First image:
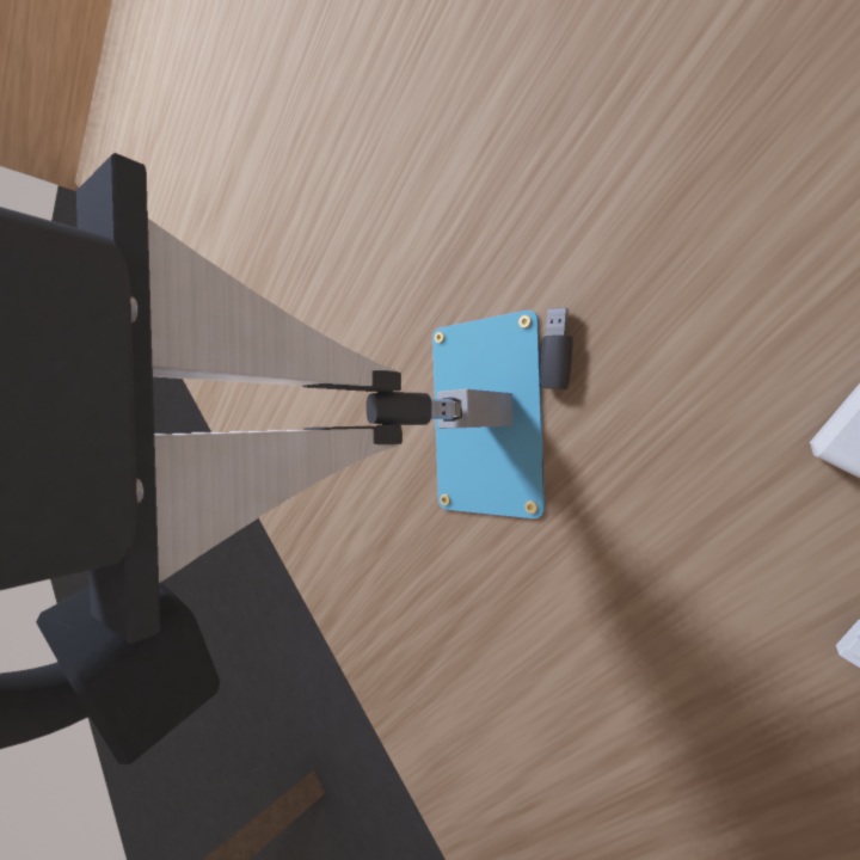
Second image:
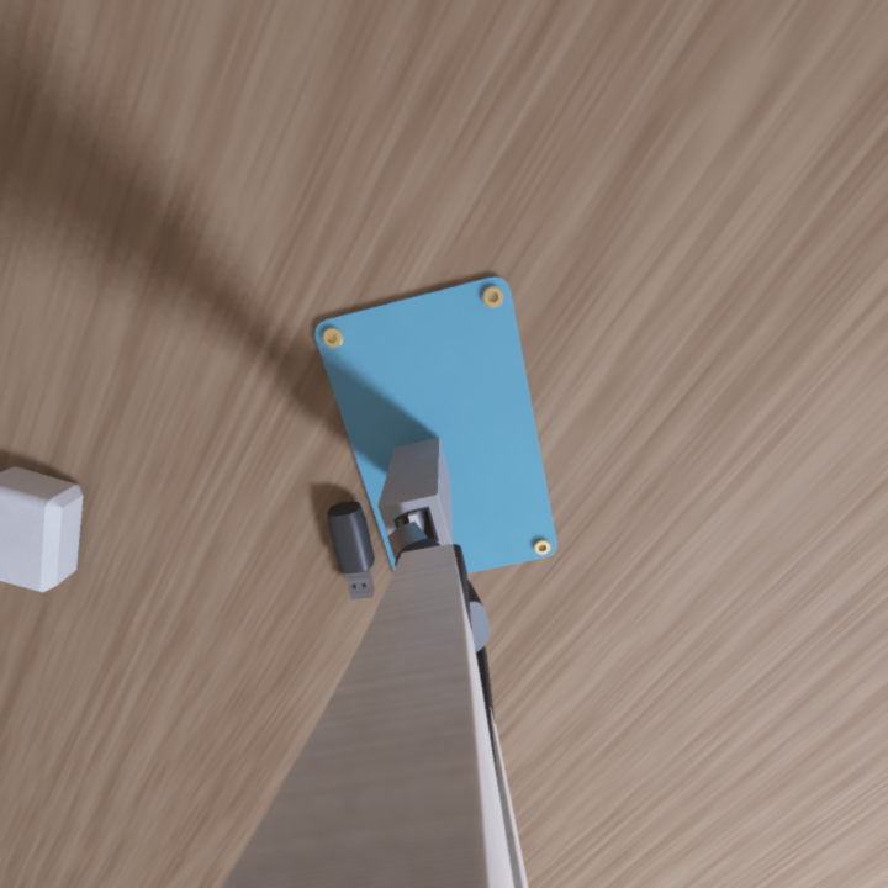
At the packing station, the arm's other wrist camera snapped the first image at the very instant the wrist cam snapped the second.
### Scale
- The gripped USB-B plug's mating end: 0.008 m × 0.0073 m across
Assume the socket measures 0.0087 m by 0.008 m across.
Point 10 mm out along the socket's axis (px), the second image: [413, 550]
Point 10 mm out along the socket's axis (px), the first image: [438, 409]
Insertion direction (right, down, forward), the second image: [0.00, -0.34, 0.94]

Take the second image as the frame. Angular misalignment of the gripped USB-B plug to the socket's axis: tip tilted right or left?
Left

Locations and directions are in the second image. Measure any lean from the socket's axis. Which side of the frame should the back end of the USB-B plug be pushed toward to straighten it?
Left
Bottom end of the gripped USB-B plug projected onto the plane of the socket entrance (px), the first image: [457, 409]
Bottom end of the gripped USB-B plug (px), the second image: [404, 540]
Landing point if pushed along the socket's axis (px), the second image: [406, 529]

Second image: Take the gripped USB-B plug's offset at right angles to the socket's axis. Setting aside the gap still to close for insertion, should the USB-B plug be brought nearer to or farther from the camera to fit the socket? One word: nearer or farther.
nearer

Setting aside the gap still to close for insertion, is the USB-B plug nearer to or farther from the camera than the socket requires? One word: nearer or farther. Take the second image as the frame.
farther
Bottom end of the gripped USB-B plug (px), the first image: [450, 409]
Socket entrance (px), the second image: [415, 527]
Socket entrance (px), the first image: [452, 409]
